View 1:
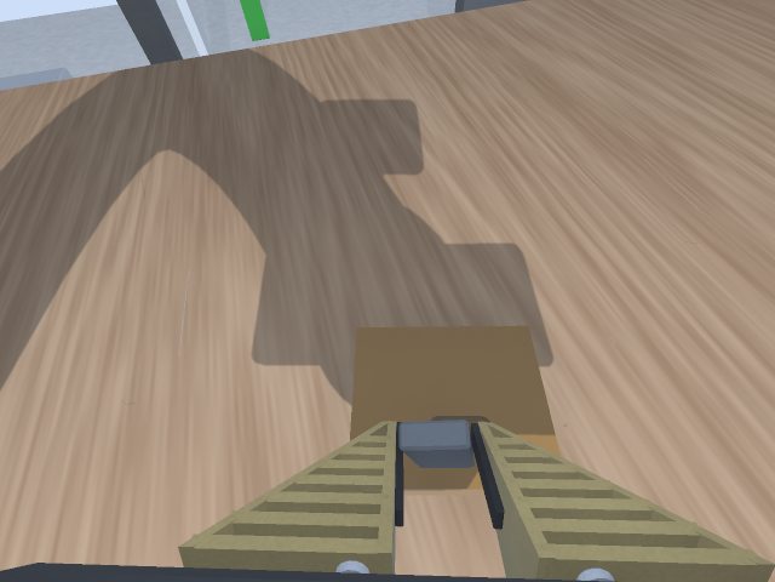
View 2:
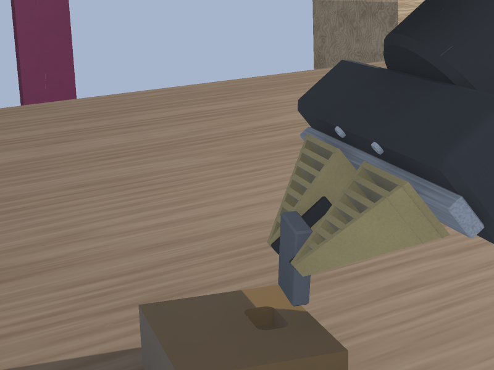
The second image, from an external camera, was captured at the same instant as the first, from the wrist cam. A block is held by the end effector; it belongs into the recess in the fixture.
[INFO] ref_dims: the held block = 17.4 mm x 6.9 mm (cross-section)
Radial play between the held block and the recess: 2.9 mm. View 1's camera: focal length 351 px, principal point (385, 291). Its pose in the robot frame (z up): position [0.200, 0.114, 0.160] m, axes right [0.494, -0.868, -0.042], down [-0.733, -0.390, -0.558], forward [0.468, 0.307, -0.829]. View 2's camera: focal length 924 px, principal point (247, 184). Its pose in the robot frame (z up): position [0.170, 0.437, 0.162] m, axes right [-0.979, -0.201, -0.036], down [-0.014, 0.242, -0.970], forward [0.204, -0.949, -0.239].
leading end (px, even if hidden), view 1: (445, 456)
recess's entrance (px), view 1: (460, 434)
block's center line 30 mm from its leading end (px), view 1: (433, 435)
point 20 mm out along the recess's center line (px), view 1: (469, 419)
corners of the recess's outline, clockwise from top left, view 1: (427, 416), (491, 416), (496, 453), (429, 453)
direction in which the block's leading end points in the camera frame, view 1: [0.24, 0.55, 0.80]
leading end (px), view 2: (293, 294)
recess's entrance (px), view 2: (265, 317)
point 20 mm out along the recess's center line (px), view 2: (264, 268)
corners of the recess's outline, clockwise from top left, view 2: (241, 309), (271, 305), (291, 326), (259, 331)
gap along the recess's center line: 1.1 cm
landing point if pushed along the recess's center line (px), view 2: (293, 321)
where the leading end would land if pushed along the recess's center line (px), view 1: (442, 461)

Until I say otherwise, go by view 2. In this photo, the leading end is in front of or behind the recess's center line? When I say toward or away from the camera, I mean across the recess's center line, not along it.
in front

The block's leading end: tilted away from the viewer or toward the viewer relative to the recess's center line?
away

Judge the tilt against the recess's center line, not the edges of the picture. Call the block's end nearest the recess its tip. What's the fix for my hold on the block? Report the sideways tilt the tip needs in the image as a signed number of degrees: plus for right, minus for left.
3°

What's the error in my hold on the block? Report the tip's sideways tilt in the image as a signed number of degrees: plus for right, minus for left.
-3°

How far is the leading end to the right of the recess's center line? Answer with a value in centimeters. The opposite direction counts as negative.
+1.1

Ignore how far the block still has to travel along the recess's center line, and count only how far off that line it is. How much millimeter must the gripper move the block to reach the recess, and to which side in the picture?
11 mm to the left
